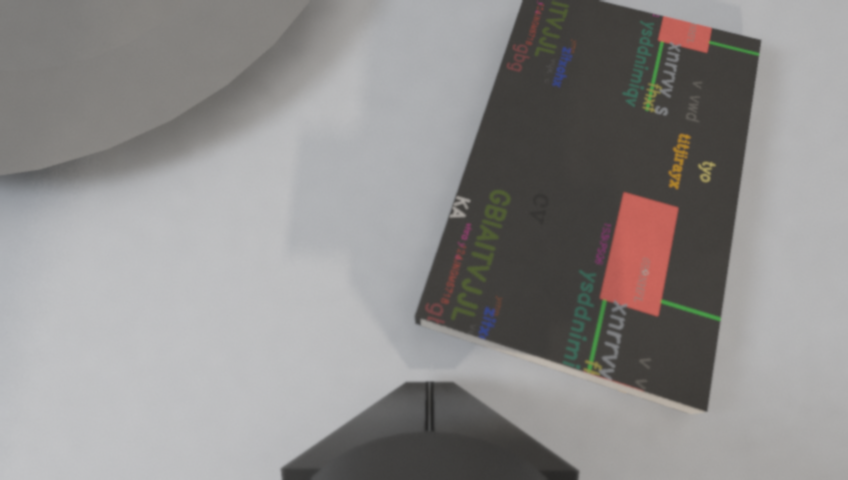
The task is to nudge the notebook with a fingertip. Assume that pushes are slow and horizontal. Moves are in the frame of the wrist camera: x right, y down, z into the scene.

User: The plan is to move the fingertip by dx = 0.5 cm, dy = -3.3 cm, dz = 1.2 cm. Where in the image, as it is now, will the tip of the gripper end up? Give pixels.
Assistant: (444, 276)

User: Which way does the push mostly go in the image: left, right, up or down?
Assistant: up

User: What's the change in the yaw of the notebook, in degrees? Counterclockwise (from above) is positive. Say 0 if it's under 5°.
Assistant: -8
